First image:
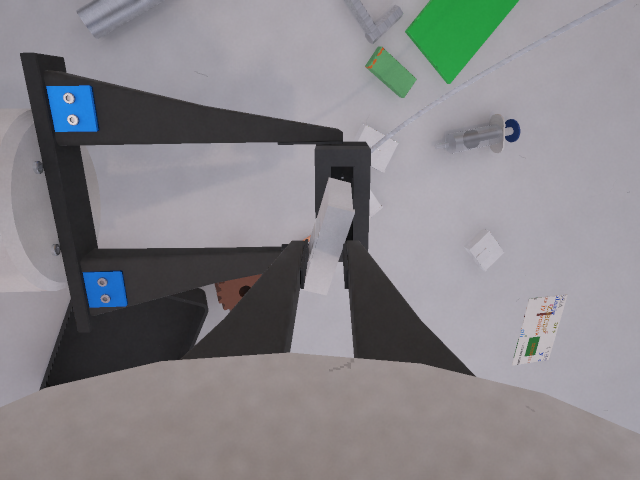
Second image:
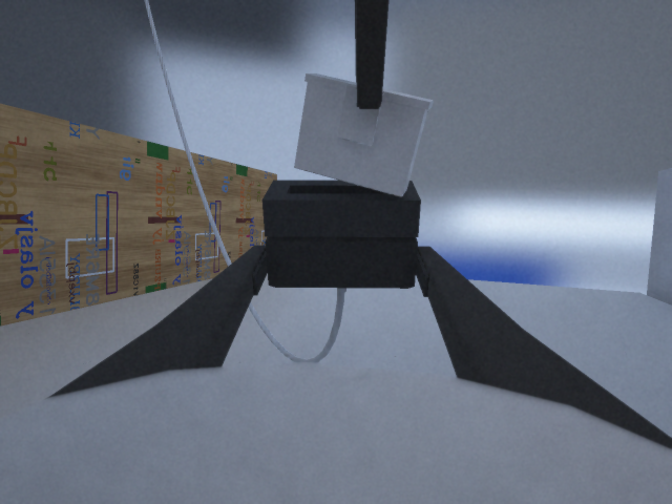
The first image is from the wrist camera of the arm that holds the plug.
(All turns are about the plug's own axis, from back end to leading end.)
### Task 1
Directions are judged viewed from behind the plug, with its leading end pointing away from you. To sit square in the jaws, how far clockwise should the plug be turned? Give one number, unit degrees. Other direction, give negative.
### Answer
-15.6
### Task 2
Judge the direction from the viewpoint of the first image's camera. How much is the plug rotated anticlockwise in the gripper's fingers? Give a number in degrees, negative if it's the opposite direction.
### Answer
-15.6
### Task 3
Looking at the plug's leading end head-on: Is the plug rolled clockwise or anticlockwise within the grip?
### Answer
anticlockwise
